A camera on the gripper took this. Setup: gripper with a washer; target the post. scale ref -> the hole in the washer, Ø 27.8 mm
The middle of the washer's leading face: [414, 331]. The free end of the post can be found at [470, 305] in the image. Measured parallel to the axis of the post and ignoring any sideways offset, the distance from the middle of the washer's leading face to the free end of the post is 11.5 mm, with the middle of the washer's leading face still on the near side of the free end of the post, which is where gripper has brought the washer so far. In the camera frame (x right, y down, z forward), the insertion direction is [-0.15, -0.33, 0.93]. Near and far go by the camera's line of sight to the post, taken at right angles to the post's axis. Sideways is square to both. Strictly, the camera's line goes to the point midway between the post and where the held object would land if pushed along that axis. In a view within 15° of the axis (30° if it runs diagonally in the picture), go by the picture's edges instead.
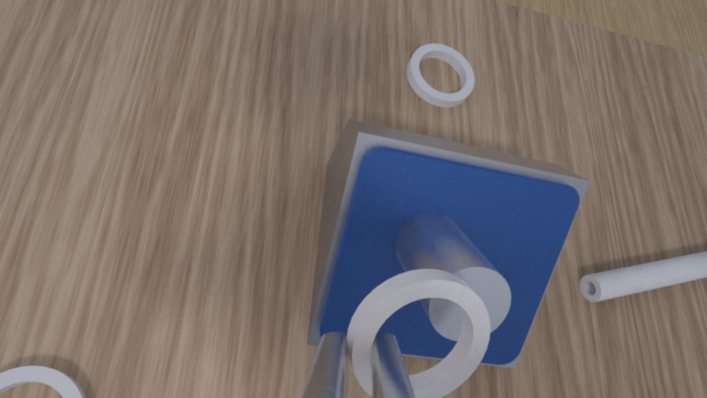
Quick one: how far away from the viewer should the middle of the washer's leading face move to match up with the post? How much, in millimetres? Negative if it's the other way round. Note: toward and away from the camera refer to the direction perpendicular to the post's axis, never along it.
+10.3

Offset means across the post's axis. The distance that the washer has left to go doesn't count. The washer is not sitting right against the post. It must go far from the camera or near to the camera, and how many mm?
Far from the camera, by 10.3 mm.

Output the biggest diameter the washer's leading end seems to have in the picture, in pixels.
141 px

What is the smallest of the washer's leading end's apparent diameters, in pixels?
111 px

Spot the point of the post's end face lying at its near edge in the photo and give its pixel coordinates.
[453, 273]

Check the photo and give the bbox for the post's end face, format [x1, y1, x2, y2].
[429, 266, 511, 341]

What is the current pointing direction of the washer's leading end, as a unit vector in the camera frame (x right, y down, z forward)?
[-0.25, -0.33, 0.91]

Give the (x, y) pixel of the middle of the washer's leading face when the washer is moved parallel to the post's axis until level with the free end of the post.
[404, 308]

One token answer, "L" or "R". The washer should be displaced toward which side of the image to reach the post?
R

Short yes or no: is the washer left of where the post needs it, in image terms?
Yes

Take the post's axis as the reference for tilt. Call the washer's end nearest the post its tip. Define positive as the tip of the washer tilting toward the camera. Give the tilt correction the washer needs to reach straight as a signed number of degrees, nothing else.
-3

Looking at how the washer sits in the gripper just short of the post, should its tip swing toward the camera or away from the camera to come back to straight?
Its tip should swing 3° away from the camera.

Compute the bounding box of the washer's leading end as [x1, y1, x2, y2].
[346, 268, 478, 389]

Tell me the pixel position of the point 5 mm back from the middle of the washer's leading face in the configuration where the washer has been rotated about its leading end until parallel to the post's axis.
[419, 343]

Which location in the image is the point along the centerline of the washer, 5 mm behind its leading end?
[421, 343]
